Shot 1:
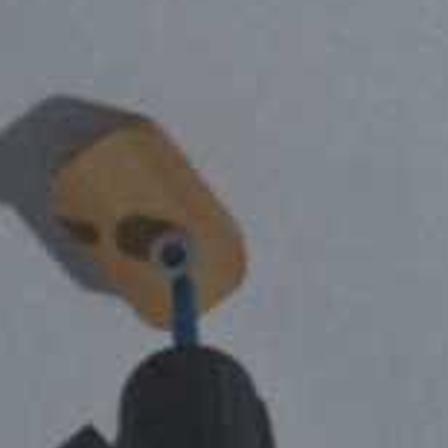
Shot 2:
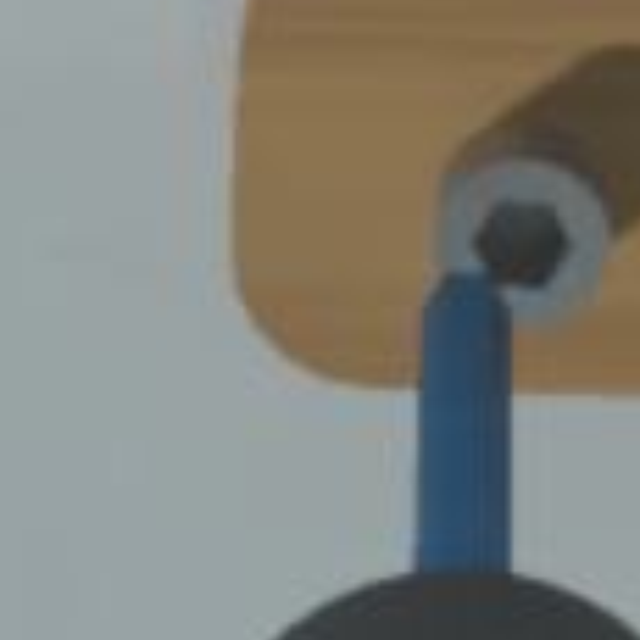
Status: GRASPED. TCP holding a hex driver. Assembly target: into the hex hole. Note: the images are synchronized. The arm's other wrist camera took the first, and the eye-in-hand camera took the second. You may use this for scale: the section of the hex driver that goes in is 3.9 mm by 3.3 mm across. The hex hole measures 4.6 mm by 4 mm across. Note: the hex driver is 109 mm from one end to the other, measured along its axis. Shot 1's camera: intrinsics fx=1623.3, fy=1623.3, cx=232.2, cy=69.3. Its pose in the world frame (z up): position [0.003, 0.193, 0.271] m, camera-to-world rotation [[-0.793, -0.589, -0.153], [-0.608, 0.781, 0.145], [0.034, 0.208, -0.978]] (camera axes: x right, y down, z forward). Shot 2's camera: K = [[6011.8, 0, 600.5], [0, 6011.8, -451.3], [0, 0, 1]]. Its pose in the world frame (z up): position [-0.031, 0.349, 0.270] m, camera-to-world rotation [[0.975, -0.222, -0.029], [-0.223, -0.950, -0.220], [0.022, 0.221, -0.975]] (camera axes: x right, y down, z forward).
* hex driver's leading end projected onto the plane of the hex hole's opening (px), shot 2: (465, 243)

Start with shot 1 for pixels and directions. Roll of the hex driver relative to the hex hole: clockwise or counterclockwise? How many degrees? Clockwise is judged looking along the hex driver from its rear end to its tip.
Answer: 2° counterclockwise
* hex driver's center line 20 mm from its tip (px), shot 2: (463, 488)
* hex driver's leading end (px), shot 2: (465, 308)
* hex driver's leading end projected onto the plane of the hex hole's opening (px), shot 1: (182, 266)
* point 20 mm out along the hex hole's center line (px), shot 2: (526, 407)

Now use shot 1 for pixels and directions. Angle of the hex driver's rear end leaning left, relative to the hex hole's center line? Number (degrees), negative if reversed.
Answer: -1
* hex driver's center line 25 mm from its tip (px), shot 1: (185, 341)

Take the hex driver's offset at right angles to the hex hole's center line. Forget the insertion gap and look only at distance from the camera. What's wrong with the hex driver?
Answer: Too far from the camera.

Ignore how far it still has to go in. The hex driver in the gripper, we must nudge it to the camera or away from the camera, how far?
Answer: To the camera, 2.0 mm.
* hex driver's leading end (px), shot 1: (182, 284)

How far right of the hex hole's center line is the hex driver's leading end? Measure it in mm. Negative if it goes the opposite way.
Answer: 1.5
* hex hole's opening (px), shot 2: (521, 245)
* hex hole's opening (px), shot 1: (173, 255)
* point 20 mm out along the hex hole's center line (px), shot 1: (173, 297)

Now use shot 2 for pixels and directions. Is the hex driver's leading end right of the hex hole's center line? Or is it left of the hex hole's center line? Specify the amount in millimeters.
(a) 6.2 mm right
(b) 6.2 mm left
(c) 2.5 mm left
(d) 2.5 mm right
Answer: c

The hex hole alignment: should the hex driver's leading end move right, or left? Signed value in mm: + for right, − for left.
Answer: 2.5

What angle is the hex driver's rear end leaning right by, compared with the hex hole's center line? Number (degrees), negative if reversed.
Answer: 0

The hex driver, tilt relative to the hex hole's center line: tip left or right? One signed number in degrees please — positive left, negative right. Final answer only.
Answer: 0
